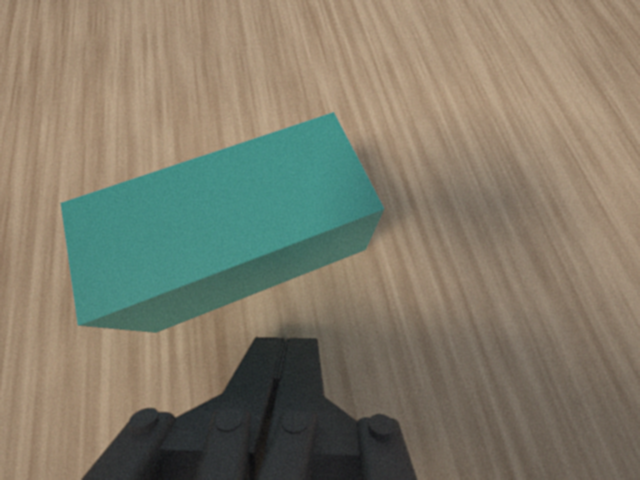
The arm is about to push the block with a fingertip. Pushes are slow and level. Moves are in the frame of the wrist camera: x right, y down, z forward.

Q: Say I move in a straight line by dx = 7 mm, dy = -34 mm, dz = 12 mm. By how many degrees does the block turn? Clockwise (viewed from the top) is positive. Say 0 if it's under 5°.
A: -24
